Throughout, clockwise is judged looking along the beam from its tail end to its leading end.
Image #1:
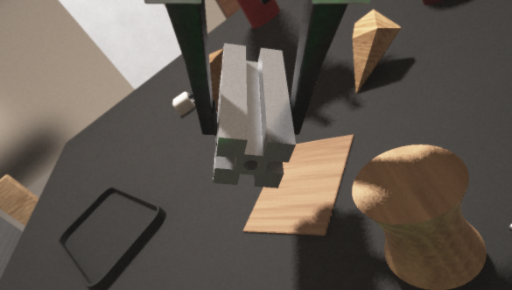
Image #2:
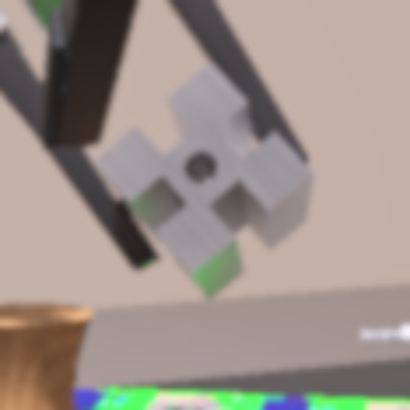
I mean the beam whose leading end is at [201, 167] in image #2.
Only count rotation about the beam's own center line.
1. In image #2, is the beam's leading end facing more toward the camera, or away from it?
toward
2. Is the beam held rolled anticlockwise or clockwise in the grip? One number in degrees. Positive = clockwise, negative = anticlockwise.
8.0
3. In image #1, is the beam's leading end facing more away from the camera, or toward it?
away
